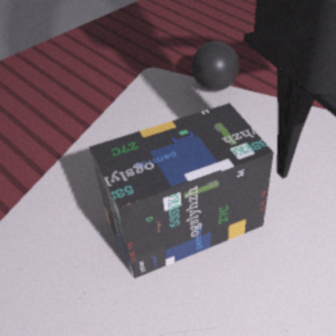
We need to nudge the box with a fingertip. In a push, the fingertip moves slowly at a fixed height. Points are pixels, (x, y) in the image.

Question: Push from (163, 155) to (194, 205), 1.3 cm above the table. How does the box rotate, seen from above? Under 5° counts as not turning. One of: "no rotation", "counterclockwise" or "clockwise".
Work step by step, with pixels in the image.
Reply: In the image, it goes mostly down.
The center of mass is at (182, 189). Projected to the push's height, it's at (184, 213).
The push's line passes right of the center of mass.
Pushing down, right of the center of mass, turns it clockwise.
Answer: clockwise
